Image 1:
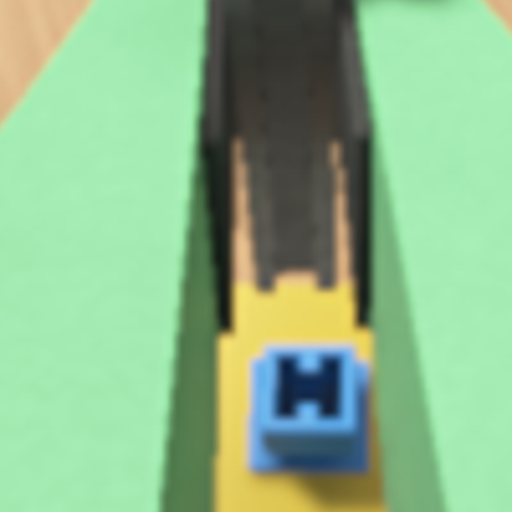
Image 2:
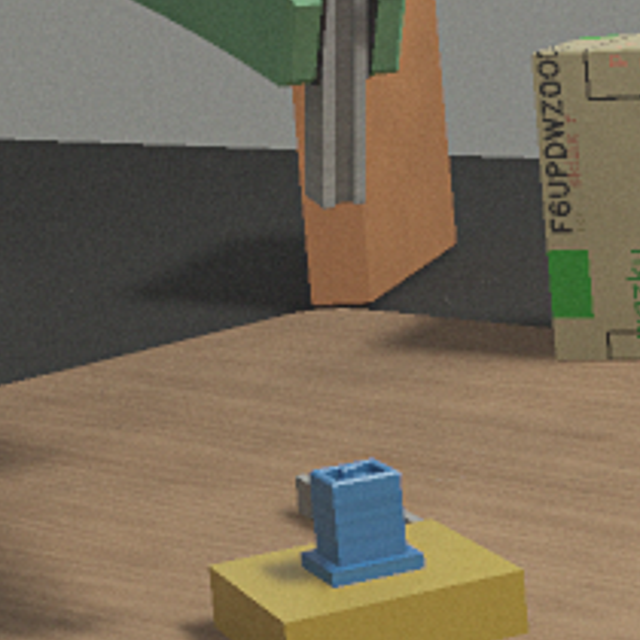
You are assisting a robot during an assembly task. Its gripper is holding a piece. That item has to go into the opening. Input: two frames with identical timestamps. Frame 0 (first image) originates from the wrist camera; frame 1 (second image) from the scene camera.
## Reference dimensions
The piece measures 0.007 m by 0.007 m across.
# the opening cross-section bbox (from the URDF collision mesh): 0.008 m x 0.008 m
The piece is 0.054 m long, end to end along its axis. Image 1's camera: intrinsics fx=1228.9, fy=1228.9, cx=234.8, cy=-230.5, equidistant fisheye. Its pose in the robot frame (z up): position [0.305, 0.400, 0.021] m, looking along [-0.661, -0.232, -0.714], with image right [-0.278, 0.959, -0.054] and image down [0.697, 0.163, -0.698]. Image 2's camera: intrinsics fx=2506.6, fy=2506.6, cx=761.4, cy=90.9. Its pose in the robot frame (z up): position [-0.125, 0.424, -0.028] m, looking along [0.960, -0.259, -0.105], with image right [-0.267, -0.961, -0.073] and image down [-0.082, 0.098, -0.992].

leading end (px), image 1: (295, 261)
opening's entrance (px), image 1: (308, 387)
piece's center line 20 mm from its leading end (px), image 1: (287, 116)
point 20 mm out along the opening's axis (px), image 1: (308, 337)
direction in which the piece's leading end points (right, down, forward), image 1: [0.07, 0.83, 0.55]
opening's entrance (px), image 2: (354, 470)
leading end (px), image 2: (335, 201)
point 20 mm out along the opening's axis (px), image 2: (342, 345)
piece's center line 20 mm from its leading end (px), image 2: (335, 77)
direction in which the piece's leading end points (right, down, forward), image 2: [-0.05, 0.96, 0.28]
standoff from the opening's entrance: 43 mm
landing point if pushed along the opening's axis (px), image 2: (360, 469)
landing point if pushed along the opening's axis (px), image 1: (299, 389)
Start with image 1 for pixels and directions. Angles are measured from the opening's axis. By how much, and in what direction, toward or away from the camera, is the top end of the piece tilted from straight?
12° away from the camera
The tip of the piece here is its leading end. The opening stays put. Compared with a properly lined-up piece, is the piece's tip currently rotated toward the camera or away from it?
The tip is rotated 12° toward the camera.
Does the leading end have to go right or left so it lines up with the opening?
right
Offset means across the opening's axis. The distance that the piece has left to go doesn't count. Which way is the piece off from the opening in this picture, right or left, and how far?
Left, 1 mm
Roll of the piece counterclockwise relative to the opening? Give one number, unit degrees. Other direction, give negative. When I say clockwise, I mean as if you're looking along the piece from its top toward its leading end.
4
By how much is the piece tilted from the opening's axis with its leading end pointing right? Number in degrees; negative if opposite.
1
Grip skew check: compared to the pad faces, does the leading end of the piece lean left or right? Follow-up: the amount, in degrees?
1° right
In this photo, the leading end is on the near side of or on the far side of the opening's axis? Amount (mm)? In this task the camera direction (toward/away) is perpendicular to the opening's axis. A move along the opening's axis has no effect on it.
0 mm
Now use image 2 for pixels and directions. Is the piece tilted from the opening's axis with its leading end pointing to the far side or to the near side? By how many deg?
11° to the far side
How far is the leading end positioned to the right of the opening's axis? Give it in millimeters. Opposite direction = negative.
1
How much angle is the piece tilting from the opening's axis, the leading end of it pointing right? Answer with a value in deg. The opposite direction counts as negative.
-5
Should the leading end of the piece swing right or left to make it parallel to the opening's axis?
right
